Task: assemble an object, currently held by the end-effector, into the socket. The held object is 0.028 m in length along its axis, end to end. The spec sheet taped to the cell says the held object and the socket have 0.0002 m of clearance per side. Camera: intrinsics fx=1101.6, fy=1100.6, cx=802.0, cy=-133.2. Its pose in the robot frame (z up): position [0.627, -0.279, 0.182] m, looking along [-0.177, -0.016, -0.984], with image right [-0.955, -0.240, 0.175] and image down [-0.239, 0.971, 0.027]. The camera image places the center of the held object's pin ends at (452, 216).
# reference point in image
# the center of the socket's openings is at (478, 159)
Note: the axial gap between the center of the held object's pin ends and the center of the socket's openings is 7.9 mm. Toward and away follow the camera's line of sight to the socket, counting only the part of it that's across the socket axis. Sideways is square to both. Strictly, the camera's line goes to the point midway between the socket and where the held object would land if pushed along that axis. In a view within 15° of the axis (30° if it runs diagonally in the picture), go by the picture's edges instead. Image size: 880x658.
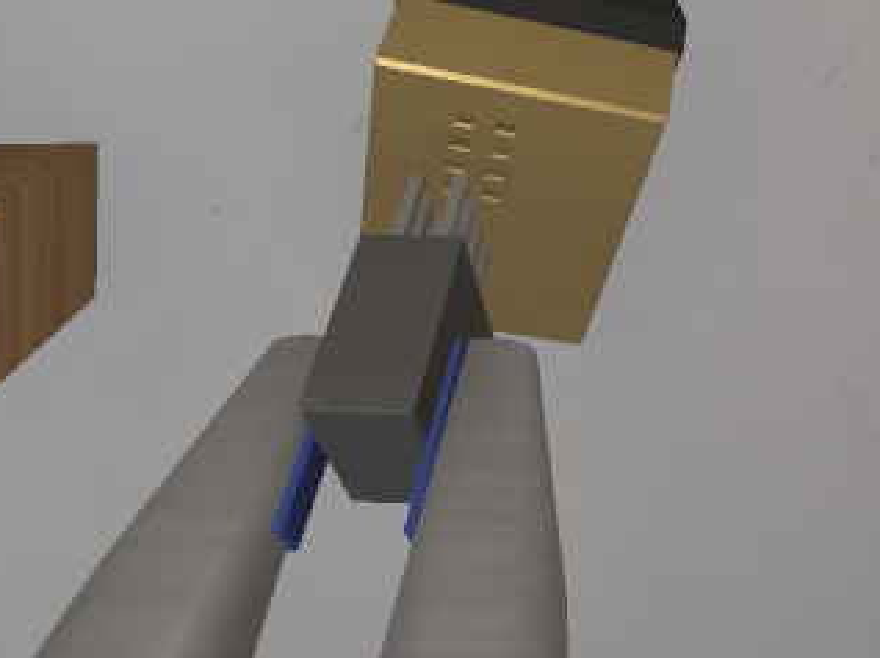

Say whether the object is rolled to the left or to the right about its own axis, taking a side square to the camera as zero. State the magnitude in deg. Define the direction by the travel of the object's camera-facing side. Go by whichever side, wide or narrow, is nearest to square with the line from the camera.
19 degrees left
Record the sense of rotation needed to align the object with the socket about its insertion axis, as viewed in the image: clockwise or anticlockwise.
clockwise
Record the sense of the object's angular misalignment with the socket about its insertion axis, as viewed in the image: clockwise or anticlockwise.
anticlockwise
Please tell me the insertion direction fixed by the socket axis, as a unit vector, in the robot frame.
[0.00, -0.65, -0.76]
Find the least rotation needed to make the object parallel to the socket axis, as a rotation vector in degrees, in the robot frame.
[-2, 0, 0]
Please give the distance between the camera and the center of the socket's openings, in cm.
15.0 cm
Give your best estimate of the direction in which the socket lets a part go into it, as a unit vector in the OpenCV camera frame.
[0.02, -0.65, 0.76]
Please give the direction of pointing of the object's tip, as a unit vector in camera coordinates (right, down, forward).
[0.01, -0.63, 0.78]
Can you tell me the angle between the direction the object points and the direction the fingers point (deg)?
0
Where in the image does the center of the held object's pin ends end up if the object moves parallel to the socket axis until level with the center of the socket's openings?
(468, 160)
